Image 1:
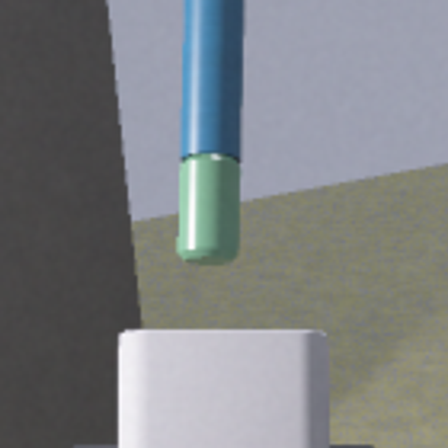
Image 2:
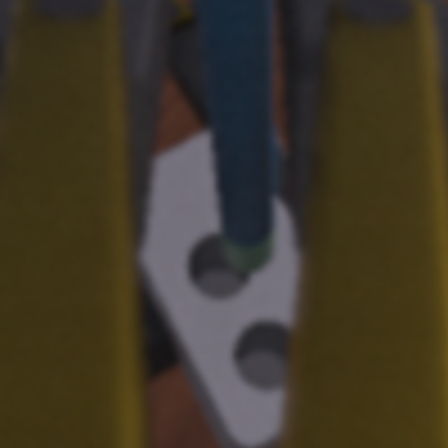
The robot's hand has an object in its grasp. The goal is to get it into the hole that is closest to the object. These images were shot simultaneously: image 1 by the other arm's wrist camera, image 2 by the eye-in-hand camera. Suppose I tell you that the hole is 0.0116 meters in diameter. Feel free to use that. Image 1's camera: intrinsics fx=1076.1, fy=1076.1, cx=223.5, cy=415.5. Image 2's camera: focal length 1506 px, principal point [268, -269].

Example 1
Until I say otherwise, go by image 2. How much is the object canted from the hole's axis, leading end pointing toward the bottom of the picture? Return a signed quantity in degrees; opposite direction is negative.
+1
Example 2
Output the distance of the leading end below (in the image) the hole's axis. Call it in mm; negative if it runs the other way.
+0.7
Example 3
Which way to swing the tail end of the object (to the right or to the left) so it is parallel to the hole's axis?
right
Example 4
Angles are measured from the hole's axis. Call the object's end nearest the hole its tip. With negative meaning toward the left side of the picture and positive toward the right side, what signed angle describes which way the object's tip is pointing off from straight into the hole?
+2°
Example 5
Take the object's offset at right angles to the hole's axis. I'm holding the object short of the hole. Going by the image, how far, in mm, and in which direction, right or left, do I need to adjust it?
4.8 mm, left
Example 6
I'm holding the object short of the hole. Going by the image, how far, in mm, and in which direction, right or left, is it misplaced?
4.8 mm, right
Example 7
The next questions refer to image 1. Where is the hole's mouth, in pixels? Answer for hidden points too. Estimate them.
[234, 354]
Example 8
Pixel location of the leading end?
[208, 261]
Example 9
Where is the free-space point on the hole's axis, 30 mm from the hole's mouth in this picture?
[234, 148]
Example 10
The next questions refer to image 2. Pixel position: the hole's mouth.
[219, 265]
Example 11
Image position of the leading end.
[249, 247]
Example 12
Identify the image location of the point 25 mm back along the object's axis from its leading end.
[246, 199]
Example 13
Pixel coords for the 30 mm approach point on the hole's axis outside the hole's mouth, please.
[220, 215]
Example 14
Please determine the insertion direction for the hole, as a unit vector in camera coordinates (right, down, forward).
[-0.03, 0.56, 0.83]
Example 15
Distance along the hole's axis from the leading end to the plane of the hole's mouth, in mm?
14.2 mm
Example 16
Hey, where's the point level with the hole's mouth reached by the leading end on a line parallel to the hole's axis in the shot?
[247, 269]
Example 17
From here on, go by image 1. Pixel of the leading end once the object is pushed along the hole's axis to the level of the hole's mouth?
[208, 357]
